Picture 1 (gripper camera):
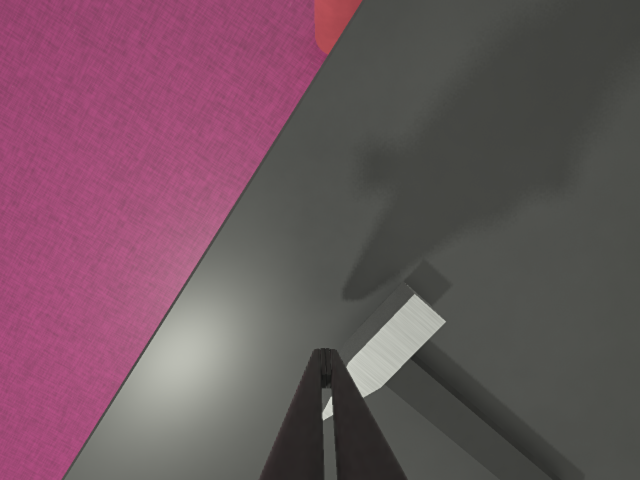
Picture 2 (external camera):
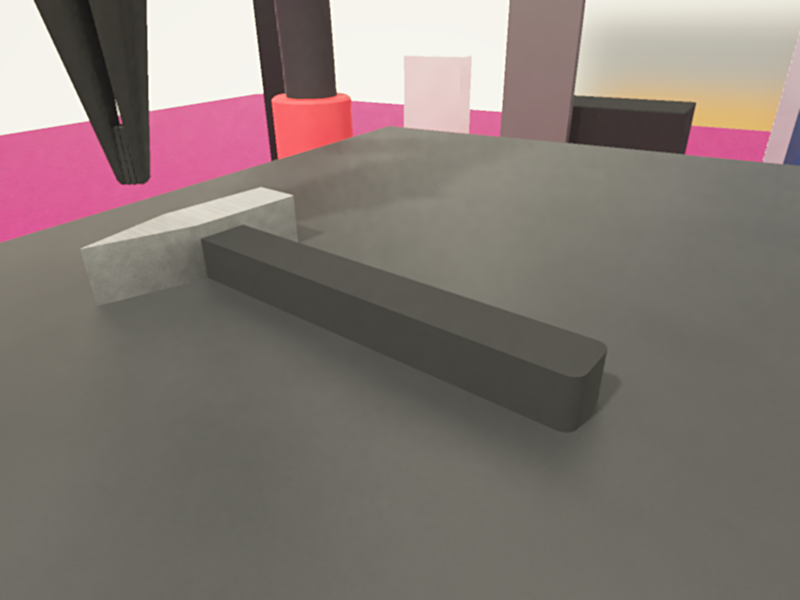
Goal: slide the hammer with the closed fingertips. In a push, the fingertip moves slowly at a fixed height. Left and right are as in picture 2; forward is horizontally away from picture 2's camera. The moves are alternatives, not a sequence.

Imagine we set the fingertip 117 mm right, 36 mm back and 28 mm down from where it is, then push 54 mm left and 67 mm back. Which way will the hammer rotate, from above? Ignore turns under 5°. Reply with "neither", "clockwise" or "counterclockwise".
clockwise

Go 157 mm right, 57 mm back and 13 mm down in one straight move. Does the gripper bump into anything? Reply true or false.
false

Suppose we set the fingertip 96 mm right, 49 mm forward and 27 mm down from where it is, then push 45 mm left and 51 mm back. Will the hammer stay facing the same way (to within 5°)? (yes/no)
yes
